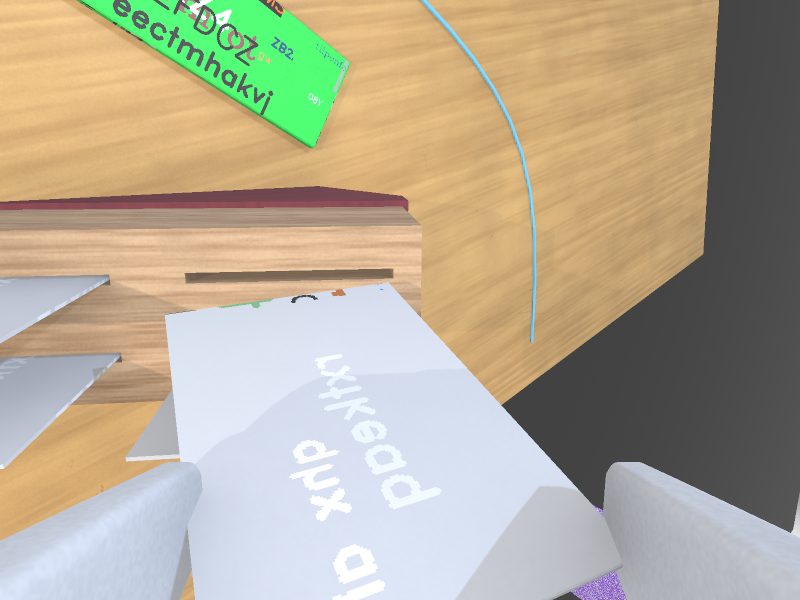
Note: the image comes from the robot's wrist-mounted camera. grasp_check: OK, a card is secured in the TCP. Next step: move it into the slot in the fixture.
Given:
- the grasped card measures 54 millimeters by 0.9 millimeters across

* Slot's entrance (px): [291, 275]
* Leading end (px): [285, 298]
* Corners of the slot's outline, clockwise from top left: [184, 272], [393, 268], [393, 278], [185, 283]
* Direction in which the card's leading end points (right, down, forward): [-0.41, -0.44, 0.80]
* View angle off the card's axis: 30°
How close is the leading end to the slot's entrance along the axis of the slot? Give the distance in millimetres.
Can't tell exactly from nearly end-on: about 13 to 29 mm. A look from the side would help.
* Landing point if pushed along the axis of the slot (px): [291, 280]
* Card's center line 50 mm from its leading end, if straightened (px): [253, 389]
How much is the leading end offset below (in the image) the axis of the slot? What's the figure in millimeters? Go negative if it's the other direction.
1.4
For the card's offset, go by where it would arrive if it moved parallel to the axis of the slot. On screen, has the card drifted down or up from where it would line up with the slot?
Down
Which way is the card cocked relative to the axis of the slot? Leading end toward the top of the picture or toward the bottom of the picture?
Up
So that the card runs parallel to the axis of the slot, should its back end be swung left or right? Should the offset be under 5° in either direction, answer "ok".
Left
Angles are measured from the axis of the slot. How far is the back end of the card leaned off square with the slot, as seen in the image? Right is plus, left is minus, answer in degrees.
18°
